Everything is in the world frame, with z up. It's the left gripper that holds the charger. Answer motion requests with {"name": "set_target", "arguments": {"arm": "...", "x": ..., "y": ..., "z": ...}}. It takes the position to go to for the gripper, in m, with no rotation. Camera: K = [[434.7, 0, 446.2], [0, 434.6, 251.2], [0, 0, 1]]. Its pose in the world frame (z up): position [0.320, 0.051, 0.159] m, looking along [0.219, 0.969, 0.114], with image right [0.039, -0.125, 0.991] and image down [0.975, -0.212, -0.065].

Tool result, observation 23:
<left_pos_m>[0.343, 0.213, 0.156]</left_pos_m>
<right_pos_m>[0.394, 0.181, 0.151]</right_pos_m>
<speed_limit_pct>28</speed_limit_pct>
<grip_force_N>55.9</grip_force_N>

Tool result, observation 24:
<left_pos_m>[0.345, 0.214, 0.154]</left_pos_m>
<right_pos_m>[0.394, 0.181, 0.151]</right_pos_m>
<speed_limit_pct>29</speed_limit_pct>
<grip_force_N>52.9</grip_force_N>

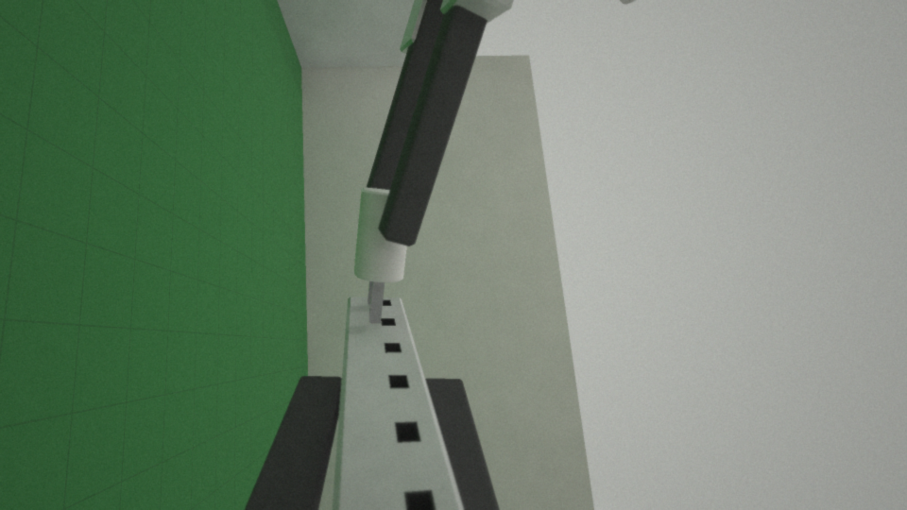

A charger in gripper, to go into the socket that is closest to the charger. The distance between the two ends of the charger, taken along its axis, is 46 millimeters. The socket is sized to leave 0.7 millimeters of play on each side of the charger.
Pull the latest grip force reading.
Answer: 52.9 N

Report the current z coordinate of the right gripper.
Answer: 0.151

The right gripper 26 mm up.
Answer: {"name": "set_target", "arguments": {"arm": "right", "x": 0.394, "y": 0.181, "z": 0.177}}

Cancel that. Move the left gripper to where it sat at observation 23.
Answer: {"name": "set_target", "arguments": {"arm": "left", "x": 0.343, "y": 0.213, "z": 0.156}}
